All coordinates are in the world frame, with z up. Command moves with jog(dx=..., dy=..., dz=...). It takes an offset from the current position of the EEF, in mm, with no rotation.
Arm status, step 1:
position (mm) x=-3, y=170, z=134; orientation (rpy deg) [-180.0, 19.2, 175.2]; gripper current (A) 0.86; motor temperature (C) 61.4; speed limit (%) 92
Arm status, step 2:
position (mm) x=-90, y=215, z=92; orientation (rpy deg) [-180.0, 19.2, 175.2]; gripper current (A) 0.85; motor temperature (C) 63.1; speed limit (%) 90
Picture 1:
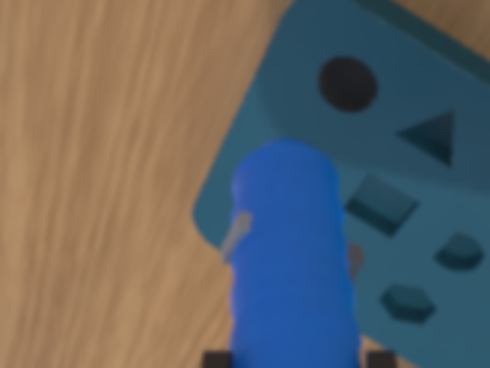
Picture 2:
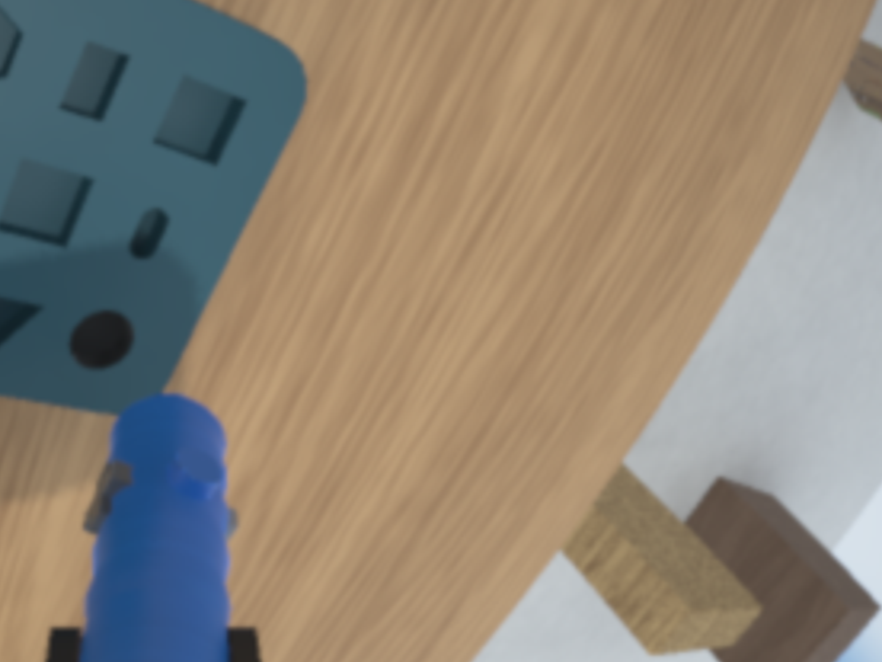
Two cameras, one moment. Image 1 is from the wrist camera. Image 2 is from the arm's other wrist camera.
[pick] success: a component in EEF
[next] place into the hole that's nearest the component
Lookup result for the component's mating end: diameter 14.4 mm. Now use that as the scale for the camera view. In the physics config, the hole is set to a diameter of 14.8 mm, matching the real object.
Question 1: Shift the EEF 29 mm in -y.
jog(dx=0, dy=-29, dz=0)
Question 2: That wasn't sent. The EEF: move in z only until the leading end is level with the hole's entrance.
jog(dx=0, dy=0, dz=-34)
